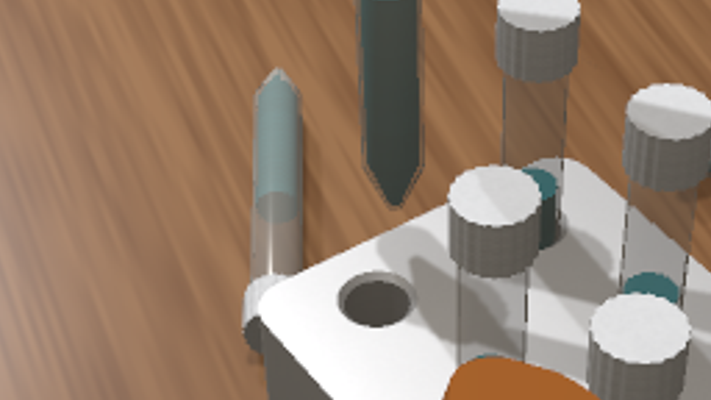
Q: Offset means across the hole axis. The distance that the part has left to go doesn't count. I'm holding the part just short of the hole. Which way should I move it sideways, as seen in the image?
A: Left.
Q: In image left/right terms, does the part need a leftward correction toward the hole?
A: Yes
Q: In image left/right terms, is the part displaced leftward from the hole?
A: No
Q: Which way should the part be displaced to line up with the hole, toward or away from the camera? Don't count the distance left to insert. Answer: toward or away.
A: toward
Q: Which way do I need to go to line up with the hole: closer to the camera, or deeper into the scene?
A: Closer to the camera.
